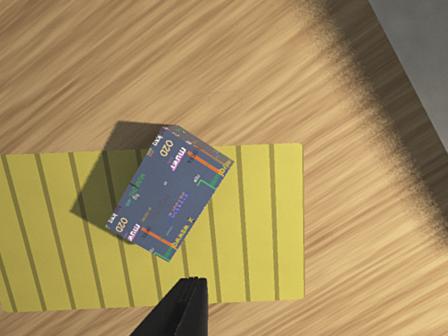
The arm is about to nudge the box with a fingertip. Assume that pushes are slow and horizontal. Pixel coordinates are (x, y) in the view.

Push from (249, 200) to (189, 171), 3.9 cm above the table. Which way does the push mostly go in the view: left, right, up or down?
left

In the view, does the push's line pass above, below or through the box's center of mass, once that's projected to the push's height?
Above it

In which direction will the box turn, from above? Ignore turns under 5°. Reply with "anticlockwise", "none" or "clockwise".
anticlockwise
